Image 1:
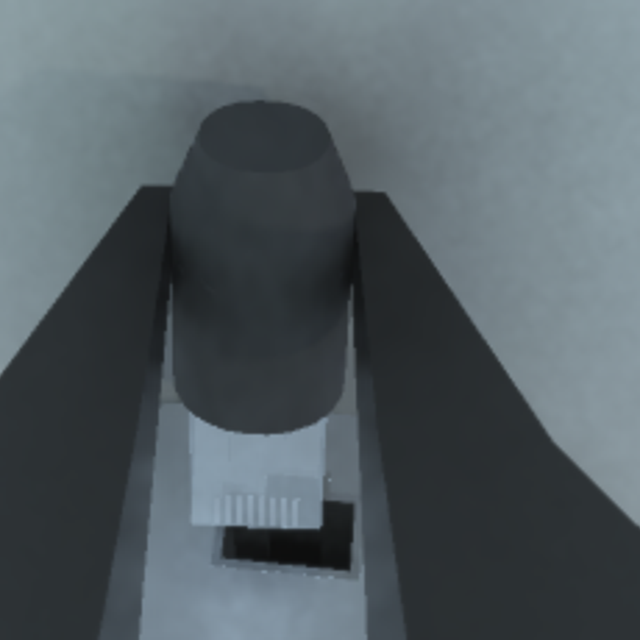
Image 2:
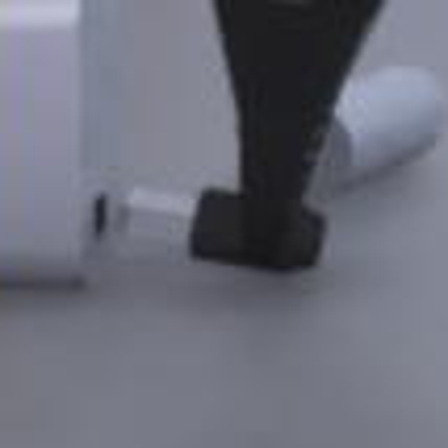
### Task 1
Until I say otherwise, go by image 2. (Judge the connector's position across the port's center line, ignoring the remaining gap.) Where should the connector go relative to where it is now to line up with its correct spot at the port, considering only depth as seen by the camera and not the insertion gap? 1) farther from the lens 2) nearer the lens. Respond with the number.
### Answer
2
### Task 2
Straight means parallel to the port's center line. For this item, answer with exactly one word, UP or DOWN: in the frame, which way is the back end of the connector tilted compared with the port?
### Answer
DOWN
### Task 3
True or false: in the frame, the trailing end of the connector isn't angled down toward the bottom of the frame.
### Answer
False
